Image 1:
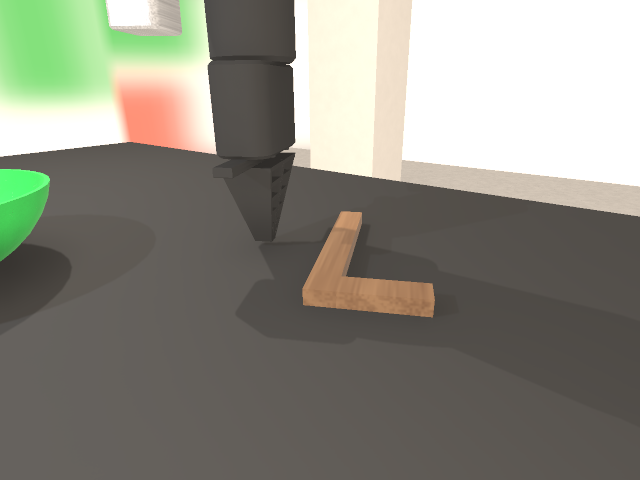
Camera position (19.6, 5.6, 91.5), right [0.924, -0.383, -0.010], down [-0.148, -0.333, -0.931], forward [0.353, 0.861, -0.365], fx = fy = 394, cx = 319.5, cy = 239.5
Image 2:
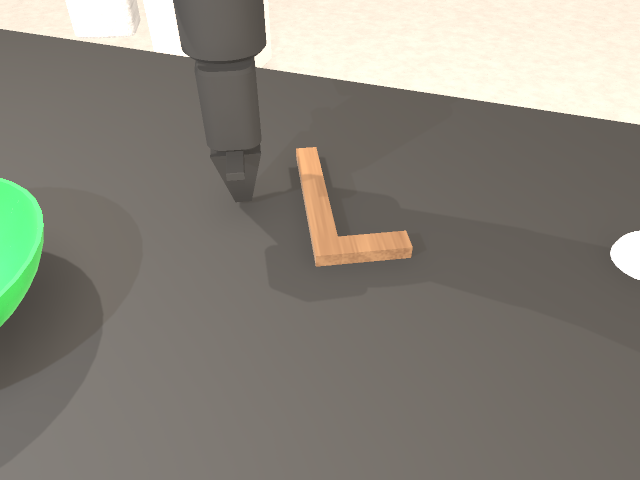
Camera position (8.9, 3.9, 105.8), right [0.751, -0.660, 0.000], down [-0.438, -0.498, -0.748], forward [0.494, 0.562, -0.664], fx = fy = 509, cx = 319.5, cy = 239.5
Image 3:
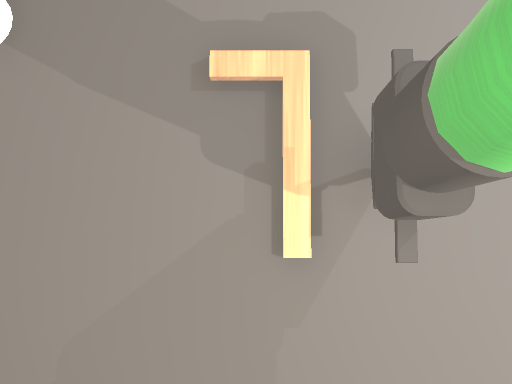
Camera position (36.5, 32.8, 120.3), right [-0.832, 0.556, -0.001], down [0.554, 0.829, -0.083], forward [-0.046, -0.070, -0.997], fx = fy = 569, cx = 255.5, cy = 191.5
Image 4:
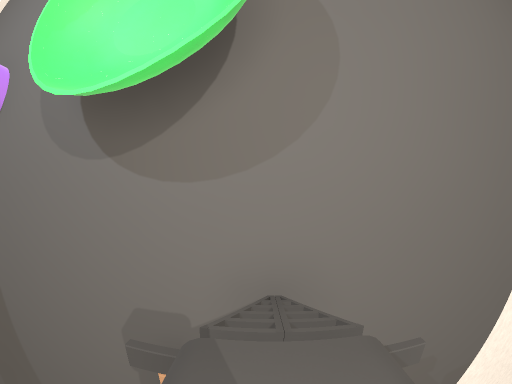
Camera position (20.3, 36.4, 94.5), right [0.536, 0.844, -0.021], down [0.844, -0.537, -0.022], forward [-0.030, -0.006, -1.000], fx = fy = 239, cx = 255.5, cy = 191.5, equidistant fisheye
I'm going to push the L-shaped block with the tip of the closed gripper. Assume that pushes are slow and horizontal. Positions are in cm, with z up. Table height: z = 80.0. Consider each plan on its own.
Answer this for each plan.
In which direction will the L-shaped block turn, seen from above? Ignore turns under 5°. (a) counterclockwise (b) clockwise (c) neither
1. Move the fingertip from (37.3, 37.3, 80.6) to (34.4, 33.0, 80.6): c
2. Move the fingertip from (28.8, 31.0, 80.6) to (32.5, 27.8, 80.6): b
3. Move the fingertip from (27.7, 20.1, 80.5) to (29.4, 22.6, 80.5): c
